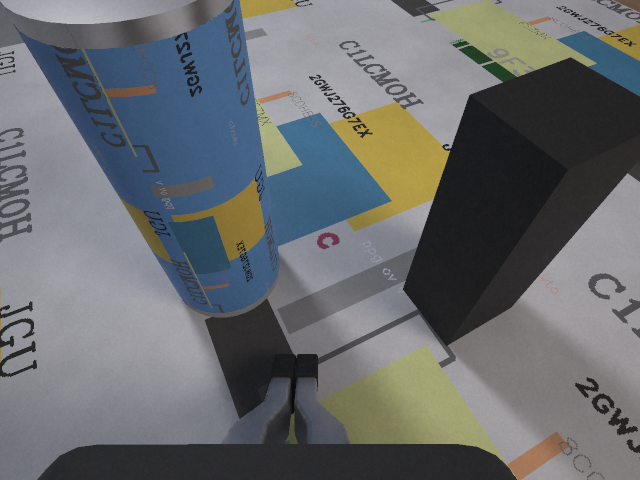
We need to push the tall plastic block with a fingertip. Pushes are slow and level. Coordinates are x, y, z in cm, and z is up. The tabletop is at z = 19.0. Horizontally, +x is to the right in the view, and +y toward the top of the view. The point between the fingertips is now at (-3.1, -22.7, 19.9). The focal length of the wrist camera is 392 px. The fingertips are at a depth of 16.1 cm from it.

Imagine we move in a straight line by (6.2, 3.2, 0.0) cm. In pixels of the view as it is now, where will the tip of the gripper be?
(434, 302)

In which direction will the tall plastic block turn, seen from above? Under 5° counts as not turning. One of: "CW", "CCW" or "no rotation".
no rotation
